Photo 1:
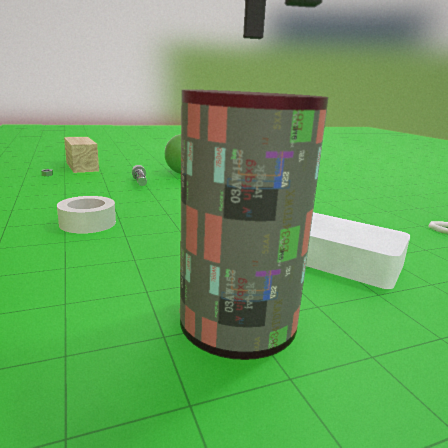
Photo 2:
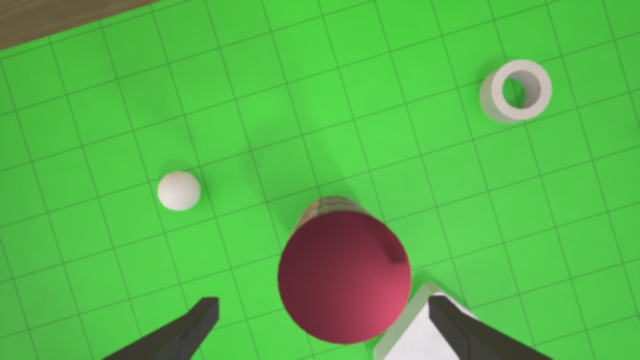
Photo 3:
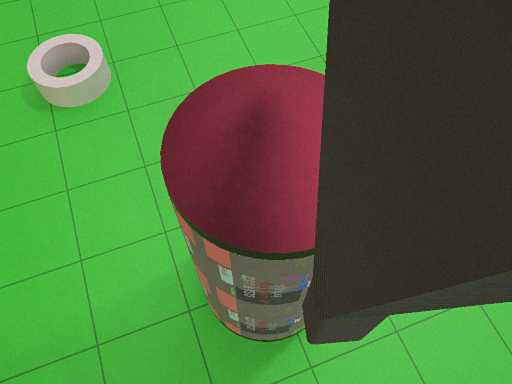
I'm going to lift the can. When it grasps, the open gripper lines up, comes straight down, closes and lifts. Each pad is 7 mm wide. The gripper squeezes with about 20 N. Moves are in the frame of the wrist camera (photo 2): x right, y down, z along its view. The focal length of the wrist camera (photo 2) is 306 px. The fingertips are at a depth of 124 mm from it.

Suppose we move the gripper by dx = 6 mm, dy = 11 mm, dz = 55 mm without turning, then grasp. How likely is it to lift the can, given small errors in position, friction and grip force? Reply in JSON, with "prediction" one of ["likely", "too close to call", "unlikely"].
{"prediction": "too close to call"}

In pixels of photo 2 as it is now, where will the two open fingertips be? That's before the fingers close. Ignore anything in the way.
[261, 288] and [405, 287]

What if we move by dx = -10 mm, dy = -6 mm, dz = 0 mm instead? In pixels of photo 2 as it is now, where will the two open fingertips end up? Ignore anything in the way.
[194, 293] and [402, 291]

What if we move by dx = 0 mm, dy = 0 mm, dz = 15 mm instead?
[230, 293] and [416, 292]

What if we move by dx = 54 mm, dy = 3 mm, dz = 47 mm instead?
[343, 277] and [494, 276]

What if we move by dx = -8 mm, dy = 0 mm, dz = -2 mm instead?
[197, 310] and [409, 309]
